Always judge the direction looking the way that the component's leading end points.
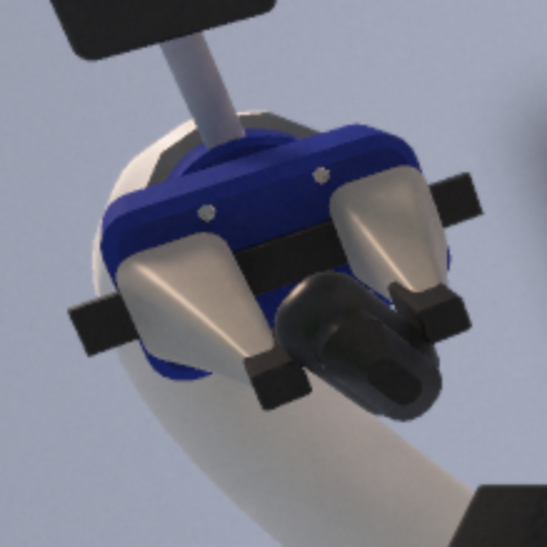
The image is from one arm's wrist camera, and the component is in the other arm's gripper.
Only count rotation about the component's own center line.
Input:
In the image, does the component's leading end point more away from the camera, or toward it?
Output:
toward
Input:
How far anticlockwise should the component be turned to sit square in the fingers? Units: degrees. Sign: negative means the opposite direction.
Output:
28
